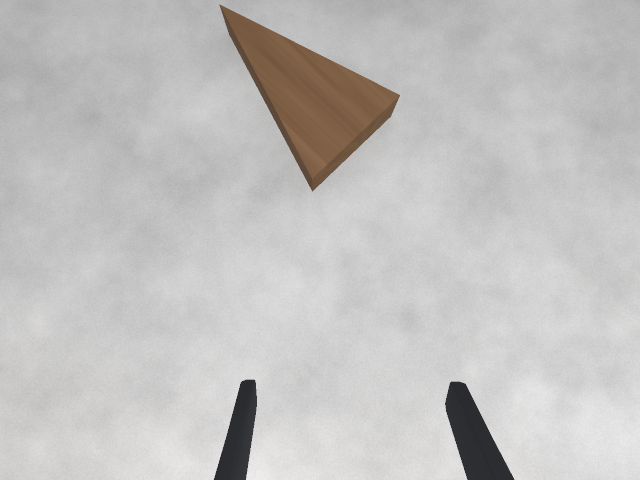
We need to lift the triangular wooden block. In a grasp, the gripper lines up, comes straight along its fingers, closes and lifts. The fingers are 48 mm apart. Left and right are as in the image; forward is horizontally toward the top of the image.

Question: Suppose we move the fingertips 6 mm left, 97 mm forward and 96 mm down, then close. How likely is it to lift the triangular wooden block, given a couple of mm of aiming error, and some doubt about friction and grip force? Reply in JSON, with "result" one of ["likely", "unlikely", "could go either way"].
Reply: {"result": "unlikely"}
